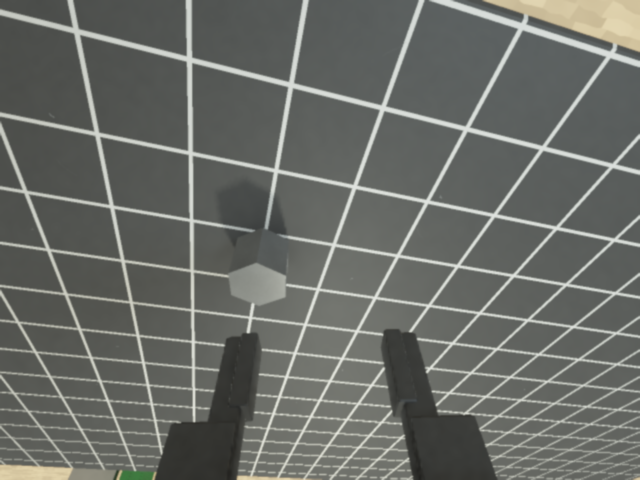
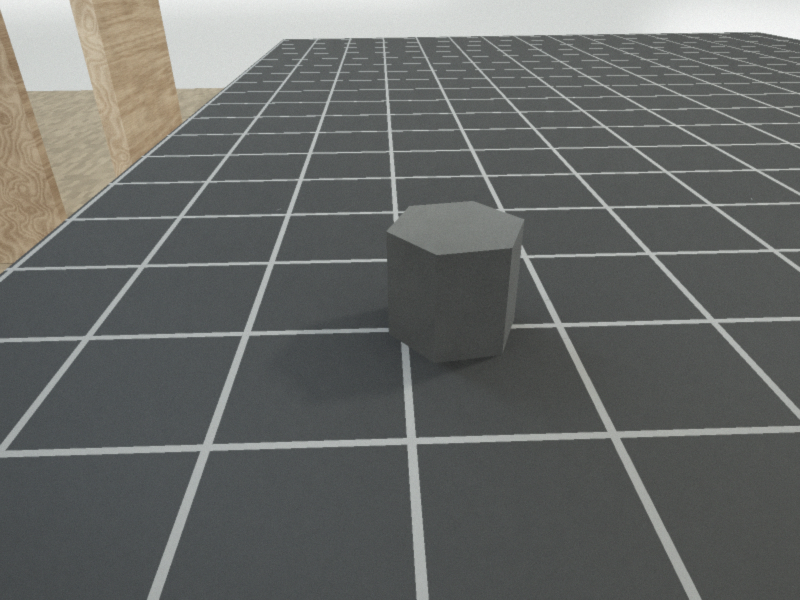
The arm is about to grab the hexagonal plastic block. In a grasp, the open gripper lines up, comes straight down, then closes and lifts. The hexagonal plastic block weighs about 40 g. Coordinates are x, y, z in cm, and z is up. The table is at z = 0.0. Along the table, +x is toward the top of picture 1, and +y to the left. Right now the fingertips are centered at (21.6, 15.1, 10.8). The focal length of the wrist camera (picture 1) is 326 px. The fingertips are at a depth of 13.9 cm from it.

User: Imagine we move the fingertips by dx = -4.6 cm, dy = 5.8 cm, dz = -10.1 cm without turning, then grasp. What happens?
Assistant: A finger hits the hexagonal plastic block on the way in.

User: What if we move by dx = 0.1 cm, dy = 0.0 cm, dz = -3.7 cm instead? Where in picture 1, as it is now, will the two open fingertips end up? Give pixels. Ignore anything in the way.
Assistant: (268, 276) and (370, 274)

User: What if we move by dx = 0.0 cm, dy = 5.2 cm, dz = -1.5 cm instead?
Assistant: (150, 315) and (264, 312)

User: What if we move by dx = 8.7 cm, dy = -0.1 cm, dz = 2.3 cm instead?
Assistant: (198, 200) and (459, 194)

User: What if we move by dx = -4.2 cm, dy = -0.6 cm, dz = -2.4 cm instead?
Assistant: (285, 346) and (376, 344)

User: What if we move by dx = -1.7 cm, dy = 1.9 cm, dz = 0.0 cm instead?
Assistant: (223, 363) and (336, 360)

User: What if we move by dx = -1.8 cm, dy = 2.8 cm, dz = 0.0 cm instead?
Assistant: (204, 364) and (317, 361)

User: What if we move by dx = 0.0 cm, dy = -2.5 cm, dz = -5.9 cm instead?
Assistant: (316, 248) and (408, 246)

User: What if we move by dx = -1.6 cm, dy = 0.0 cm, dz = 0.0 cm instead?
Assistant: (264, 360) and (377, 357)
